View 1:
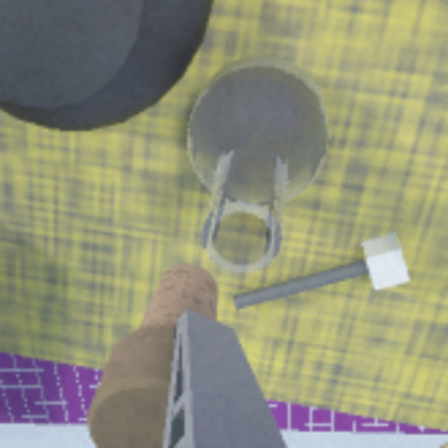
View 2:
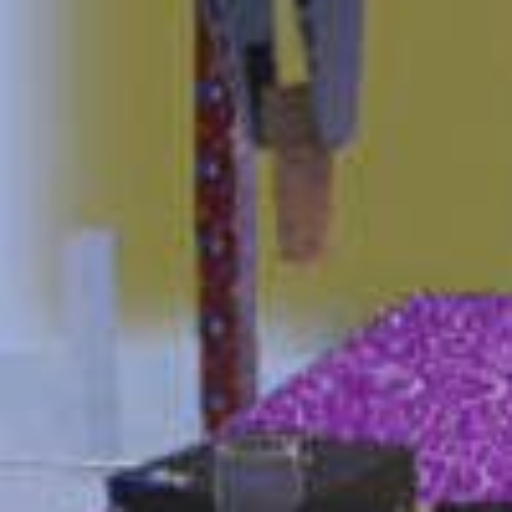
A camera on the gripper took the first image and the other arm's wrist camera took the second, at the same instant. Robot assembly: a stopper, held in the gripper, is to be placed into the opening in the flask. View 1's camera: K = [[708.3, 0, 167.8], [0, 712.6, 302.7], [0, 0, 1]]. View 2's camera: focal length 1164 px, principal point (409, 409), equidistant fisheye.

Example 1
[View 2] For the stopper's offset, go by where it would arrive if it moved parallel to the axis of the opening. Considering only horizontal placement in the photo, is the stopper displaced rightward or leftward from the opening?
It's displaced rightward.
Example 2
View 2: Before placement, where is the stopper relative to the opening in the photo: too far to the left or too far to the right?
It's too far to the right.
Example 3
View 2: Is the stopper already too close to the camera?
No
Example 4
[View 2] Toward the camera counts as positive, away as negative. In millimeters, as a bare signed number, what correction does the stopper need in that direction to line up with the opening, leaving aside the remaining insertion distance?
4
